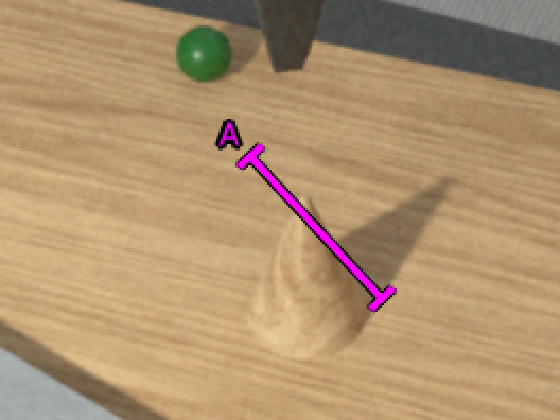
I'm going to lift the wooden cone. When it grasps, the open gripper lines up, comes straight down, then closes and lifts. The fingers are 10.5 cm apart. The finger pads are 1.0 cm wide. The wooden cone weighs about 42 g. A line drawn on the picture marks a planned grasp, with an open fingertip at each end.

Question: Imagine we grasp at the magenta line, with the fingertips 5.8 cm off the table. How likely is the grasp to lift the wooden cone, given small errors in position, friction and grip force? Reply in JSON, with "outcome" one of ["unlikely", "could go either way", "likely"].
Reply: {"outcome": "likely"}
